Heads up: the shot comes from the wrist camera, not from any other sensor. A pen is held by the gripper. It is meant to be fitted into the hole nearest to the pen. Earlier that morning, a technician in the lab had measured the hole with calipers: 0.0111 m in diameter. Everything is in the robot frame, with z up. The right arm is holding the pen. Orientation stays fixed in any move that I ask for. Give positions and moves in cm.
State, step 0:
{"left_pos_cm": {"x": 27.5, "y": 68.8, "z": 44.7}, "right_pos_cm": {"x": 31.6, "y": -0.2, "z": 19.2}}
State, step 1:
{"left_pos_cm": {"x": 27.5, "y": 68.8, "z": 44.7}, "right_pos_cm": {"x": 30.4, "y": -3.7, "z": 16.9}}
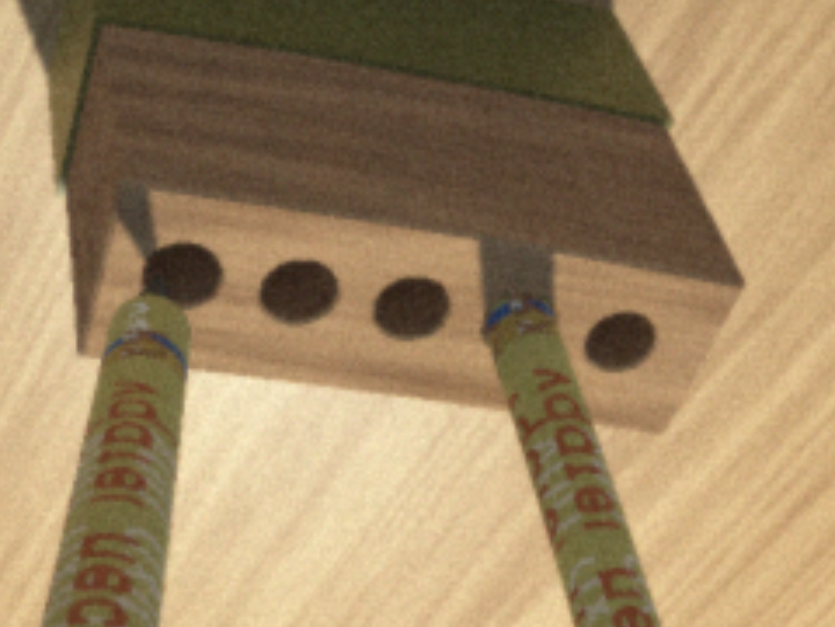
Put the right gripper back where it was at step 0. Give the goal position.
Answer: {"x": 31.6, "y": -0.2, "z": 19.2}
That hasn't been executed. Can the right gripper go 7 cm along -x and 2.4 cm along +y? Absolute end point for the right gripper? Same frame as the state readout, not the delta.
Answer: {"x": 23.4, "y": -1.3, "z": 16.9}
